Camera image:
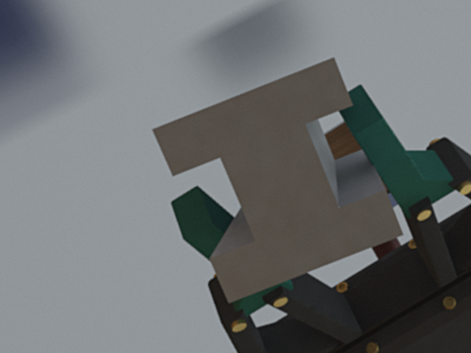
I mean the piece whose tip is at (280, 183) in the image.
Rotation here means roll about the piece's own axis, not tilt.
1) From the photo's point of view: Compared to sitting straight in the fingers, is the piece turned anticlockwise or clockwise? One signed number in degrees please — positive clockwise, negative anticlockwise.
10.2

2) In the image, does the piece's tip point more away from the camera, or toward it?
Toward
